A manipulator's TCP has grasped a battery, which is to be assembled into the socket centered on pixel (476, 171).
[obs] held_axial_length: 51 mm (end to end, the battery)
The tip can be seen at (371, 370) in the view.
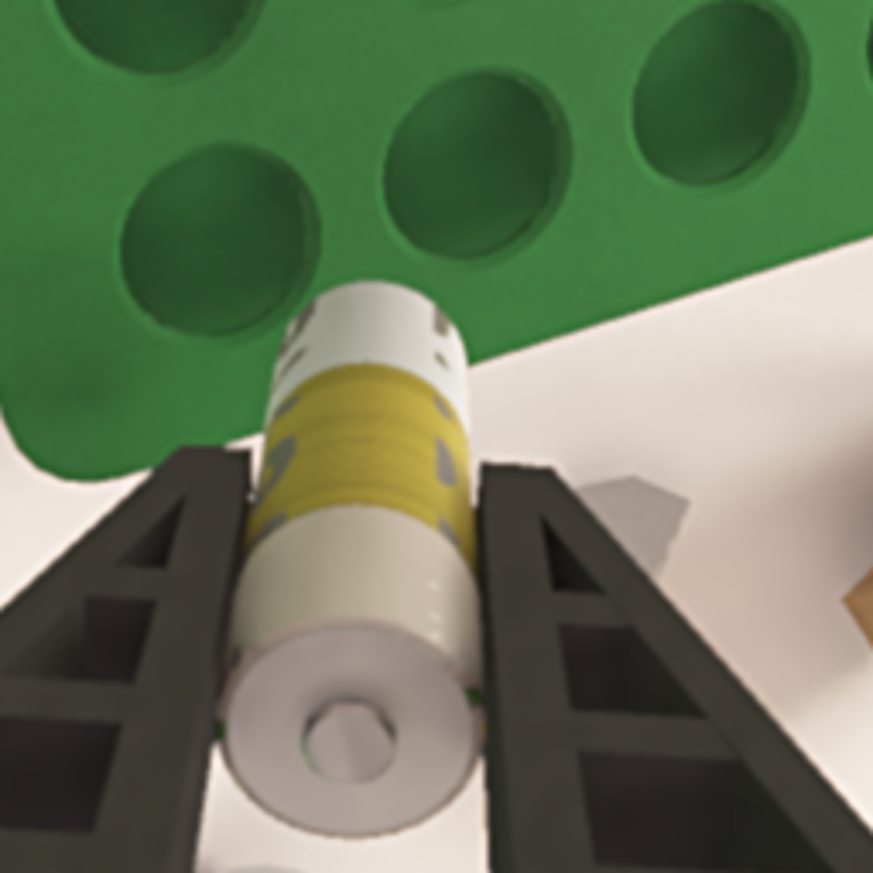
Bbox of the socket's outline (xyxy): [385, 75, 564, 263]
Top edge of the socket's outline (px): (480, 75)
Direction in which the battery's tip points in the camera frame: [0.05, -0.48, 0.88]
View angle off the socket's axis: 29.8°
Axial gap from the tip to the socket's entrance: 13.3 mm
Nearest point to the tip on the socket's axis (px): (544, 226)
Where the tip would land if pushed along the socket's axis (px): (315, 305)

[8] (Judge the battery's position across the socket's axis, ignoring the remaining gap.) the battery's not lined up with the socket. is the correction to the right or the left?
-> to the right

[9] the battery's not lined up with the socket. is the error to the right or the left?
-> to the left

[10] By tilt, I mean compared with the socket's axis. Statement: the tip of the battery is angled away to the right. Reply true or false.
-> true

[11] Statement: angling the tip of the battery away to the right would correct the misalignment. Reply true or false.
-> false

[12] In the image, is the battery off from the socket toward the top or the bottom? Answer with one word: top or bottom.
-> bottom

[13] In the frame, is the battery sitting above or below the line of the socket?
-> Below

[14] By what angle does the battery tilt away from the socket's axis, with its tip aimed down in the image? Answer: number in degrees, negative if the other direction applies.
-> 2.4

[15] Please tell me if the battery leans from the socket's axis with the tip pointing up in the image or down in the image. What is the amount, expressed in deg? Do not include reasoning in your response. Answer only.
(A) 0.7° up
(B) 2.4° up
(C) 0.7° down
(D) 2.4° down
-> D
